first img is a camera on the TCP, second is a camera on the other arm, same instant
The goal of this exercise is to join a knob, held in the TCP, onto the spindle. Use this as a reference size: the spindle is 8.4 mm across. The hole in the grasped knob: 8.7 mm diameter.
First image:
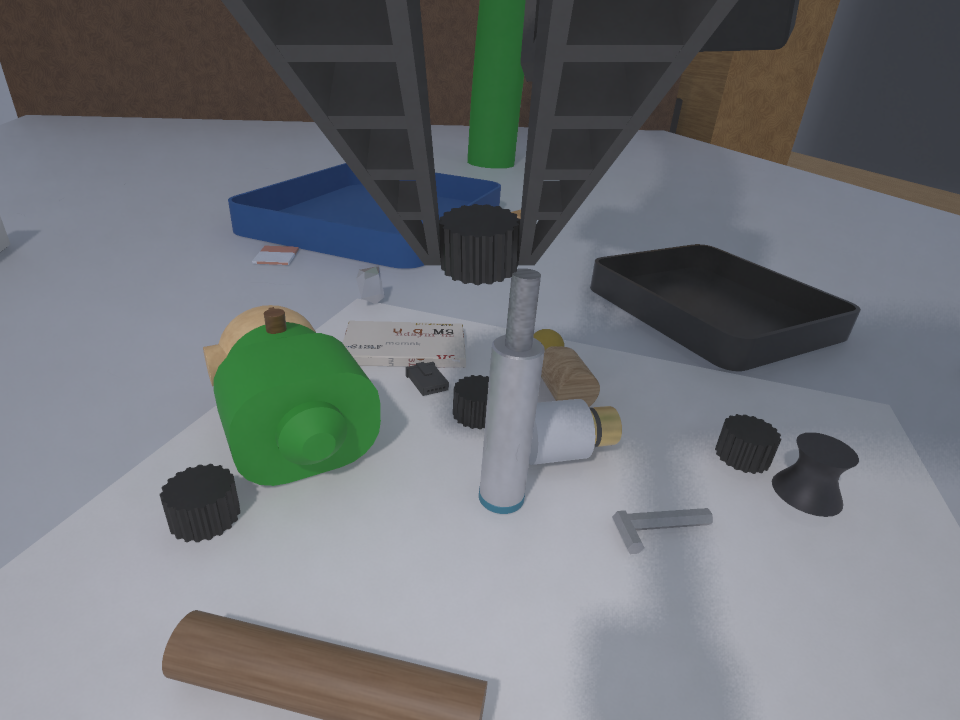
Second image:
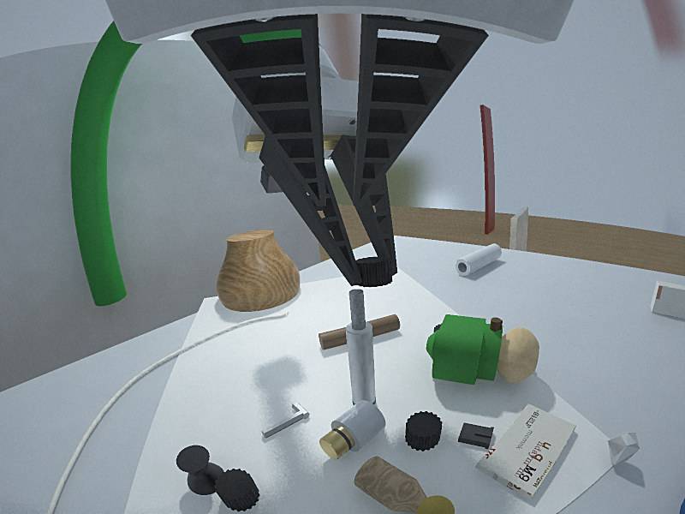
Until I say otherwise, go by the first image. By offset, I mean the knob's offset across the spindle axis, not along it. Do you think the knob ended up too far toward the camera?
Yes
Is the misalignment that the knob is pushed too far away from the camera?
No
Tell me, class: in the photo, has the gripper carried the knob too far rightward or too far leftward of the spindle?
It has carried it too far leftward.
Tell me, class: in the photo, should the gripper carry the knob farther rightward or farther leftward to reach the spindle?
It should carry it farther rightward.
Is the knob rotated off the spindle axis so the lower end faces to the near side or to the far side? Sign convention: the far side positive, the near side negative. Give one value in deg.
+7.7
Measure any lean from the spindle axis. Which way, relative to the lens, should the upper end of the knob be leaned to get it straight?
Away from the lens
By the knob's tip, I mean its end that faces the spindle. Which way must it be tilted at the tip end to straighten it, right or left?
left
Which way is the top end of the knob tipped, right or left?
It's tipped left.
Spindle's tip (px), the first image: (526, 273)
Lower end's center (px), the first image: (479, 265)
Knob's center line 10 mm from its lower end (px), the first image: (479, 232)
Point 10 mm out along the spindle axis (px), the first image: (530, 239)
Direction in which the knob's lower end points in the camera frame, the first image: [0.00, 0.79, 0.61]
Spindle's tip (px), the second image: (356, 291)
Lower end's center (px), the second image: (374, 282)
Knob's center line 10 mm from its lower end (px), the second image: (373, 266)
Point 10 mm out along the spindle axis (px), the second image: (354, 275)
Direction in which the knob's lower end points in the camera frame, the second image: [0.10, 0.98, 0.15]
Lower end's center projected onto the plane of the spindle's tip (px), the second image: (374, 285)
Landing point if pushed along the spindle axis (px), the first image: (479, 271)
